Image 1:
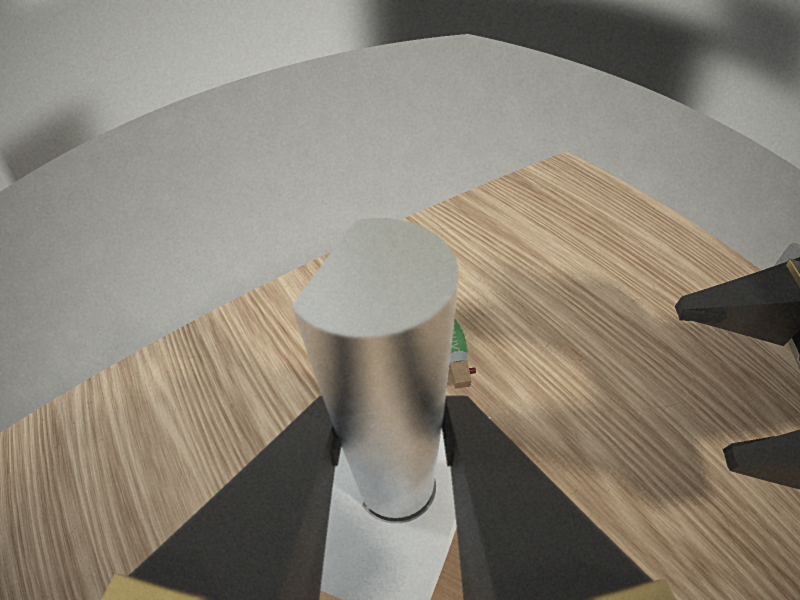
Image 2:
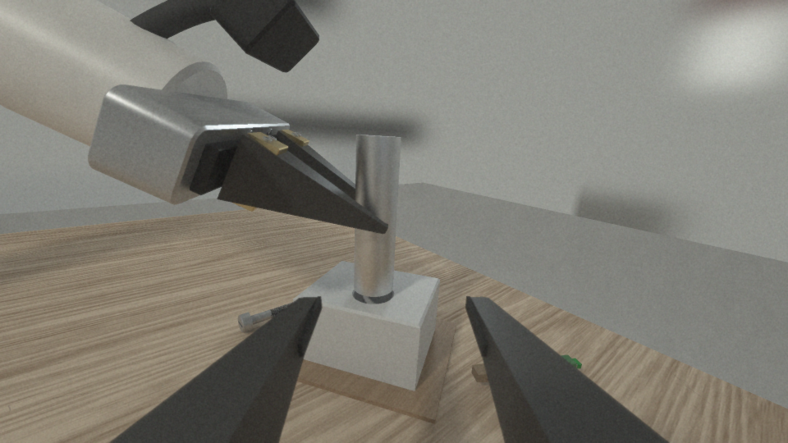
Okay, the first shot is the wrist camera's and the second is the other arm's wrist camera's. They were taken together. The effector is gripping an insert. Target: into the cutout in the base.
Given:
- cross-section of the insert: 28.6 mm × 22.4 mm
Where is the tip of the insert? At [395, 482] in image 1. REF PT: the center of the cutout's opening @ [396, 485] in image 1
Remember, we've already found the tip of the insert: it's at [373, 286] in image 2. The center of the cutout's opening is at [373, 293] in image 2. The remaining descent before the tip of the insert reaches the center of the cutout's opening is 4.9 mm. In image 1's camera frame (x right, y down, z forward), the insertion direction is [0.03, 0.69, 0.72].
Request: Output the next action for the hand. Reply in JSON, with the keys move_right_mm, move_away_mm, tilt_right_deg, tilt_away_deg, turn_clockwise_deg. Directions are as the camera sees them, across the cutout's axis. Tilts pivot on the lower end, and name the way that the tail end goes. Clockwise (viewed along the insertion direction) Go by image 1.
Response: {"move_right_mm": 0.0, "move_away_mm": 0.0, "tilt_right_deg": 0, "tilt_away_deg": 0, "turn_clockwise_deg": 0}
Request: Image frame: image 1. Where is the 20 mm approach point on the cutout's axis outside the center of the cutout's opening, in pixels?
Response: [393, 468]
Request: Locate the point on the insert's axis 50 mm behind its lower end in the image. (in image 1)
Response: [388, 425]
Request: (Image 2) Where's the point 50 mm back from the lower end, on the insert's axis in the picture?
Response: [375, 221]
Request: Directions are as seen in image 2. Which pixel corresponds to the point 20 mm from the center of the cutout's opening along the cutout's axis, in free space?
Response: [374, 268]
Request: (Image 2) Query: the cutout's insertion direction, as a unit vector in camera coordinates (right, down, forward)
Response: [-0.06, 0.96, 0.28]
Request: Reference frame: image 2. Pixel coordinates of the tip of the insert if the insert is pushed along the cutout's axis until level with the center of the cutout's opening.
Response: [373, 293]
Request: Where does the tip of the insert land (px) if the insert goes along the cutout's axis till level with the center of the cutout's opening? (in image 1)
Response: [396, 485]
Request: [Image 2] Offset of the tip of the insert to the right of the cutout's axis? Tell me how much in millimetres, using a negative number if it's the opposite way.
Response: 0
